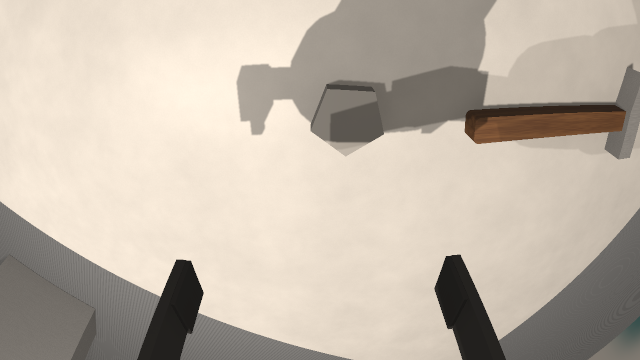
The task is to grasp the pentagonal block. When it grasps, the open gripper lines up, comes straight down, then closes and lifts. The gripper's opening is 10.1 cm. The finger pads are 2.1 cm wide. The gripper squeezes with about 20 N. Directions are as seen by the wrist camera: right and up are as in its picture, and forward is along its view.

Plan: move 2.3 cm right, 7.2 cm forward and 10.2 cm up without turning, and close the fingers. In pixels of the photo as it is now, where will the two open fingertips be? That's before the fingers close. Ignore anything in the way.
(275, 83) and (429, 85)

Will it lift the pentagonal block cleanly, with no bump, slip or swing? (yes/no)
yes
